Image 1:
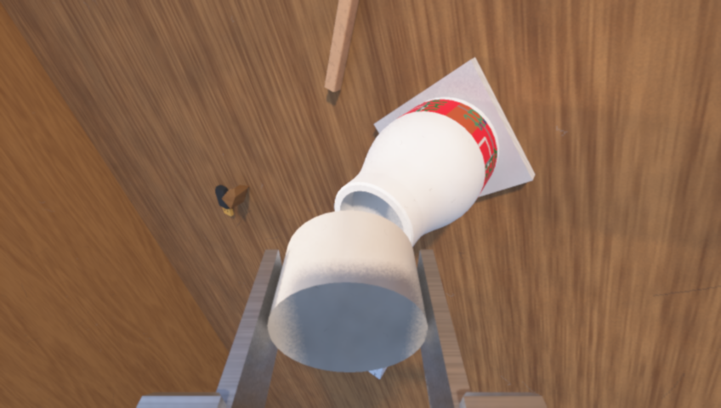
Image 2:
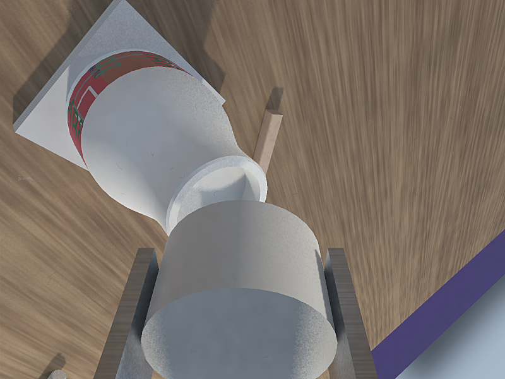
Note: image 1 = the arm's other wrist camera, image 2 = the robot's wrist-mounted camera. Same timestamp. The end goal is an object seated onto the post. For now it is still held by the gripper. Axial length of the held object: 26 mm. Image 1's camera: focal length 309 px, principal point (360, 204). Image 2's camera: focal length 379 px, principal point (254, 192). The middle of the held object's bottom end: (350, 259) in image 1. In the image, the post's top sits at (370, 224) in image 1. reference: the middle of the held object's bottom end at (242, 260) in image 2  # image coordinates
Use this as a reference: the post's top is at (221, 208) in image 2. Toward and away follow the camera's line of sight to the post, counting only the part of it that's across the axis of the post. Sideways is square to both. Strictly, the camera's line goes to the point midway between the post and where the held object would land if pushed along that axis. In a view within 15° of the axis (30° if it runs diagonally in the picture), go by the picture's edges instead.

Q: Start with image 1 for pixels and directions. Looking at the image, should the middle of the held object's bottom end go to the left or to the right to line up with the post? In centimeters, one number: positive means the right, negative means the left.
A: -0.3
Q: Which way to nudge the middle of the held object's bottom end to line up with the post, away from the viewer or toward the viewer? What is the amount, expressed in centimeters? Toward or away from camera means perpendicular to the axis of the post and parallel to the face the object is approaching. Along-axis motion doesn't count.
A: Away, 0.4 cm
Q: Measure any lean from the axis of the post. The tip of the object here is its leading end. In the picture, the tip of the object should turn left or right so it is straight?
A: right
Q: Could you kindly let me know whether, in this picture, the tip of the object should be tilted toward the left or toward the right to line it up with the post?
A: The tip should be tilted toward the right.
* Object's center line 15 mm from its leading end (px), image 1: (349, 298)
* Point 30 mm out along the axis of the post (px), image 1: (319, 276)
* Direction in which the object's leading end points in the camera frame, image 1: [0.00, -0.59, 0.81]
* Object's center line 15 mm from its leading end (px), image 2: (240, 308)
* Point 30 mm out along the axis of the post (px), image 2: (280, 273)
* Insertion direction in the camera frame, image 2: [-0.55, -0.50, 0.67]
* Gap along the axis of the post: 2.0 cm
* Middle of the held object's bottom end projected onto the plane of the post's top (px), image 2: (207, 218)
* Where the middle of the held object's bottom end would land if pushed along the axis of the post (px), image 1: (381, 226)
